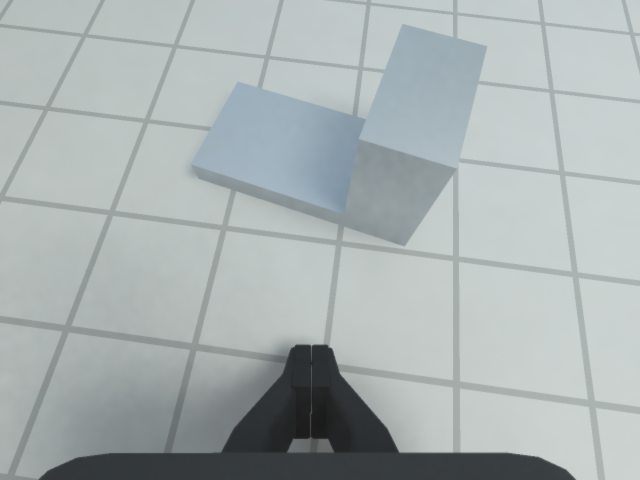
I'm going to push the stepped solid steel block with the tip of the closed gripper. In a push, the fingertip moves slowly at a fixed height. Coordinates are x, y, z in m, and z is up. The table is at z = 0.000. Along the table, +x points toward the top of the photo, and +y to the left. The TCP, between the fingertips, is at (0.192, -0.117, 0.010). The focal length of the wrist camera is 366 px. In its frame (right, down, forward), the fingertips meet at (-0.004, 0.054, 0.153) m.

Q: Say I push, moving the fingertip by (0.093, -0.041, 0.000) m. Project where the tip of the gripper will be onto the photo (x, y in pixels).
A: (393, 176)

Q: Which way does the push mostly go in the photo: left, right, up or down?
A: up

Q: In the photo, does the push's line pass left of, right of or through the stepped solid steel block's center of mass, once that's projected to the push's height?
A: Right of it

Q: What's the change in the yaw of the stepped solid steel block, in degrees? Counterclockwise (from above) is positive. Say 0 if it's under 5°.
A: 29

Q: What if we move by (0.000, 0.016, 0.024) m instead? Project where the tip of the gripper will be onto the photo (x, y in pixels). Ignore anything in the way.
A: (265, 364)

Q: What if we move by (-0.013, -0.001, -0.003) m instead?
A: (313, 401)

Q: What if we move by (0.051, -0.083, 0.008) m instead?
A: (494, 247)

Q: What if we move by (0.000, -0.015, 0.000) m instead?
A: (347, 367)

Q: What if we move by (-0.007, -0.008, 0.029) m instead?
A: (336, 385)
